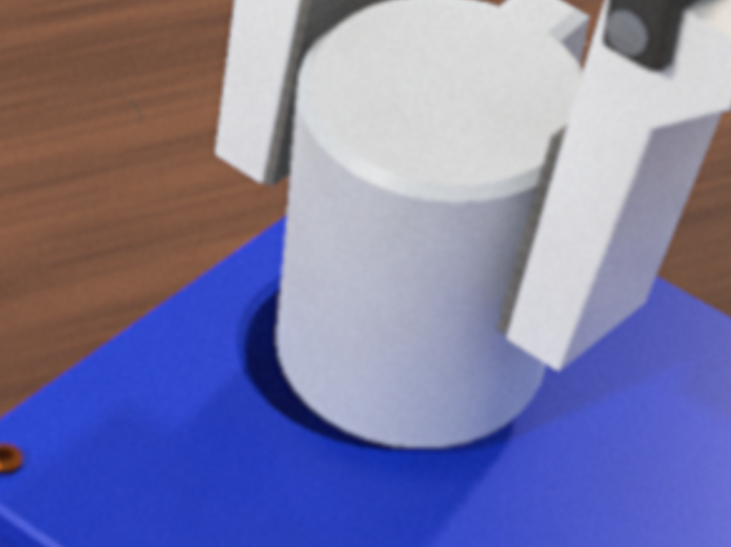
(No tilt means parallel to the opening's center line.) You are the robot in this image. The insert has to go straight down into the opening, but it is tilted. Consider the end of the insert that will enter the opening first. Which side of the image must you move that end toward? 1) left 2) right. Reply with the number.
1

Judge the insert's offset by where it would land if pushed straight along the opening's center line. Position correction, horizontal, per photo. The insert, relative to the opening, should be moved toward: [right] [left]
Left

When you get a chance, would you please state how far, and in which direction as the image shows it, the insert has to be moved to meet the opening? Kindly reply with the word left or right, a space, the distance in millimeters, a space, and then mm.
left 3.6 mm

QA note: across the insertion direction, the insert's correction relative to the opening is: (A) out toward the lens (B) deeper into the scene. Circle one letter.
B

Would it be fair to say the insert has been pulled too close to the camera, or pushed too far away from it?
pulled

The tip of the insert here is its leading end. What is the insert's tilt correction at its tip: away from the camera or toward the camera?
The tip needs 7° toward the camera.

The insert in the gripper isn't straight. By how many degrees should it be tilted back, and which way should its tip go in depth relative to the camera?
7°, tip toward the camera

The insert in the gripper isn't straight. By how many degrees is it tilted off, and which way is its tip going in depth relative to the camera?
7°, tip away from the camera
